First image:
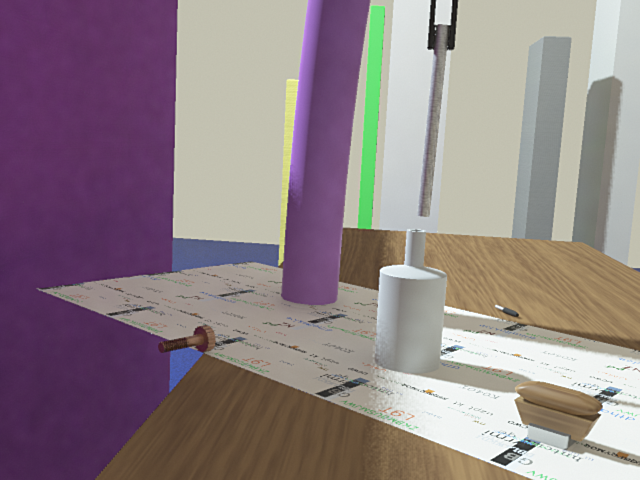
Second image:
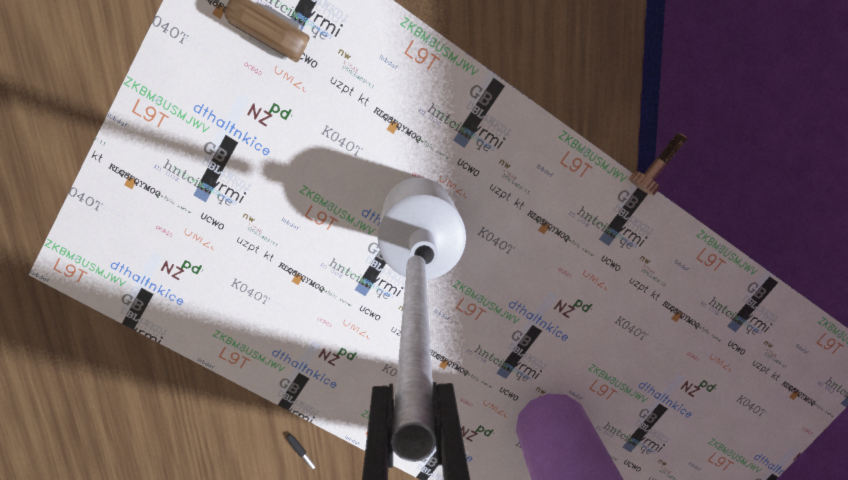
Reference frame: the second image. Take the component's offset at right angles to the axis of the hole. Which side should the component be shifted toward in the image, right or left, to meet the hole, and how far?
Right, 5.2 mm
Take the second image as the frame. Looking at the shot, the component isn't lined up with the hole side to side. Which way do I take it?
Right
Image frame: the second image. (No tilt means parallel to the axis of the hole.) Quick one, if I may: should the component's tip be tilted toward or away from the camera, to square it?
Toward
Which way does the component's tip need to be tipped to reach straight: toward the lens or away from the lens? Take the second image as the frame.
Toward the lens, by 3°.
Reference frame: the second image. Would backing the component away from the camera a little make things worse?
Yes
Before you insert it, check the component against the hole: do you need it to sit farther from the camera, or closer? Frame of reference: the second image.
Closer
